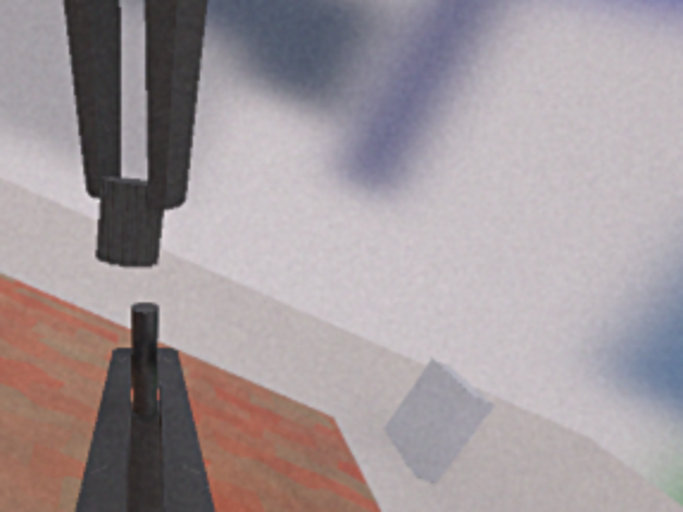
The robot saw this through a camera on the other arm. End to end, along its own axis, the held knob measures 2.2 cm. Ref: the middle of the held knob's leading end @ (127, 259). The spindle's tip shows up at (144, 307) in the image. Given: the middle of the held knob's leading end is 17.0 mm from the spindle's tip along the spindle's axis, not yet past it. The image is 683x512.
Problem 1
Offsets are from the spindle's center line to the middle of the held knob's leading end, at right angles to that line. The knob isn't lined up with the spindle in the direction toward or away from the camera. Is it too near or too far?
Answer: Too near
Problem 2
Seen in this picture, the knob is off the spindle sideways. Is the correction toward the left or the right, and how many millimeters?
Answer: Toward the right, 5.3 mm
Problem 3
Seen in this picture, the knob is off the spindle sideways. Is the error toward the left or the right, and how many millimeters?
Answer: Toward the left, 5.3 mm
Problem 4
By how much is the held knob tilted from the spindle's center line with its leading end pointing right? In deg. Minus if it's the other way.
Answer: -6.4
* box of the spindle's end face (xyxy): [130, 301, 159, 312]
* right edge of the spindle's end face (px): (159, 306)
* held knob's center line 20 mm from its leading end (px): (133, 190)
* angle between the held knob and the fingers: 7.4°
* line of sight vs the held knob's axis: 76.4°
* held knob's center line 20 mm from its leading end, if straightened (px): (125, 190)
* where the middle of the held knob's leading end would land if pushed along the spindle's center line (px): (127, 313)
